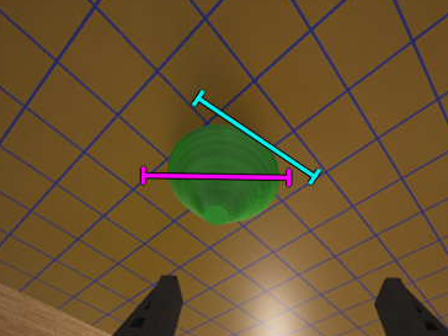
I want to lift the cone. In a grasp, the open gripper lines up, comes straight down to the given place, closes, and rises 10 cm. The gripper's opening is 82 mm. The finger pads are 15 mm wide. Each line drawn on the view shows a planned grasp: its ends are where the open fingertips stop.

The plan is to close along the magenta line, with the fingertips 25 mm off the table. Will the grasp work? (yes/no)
no
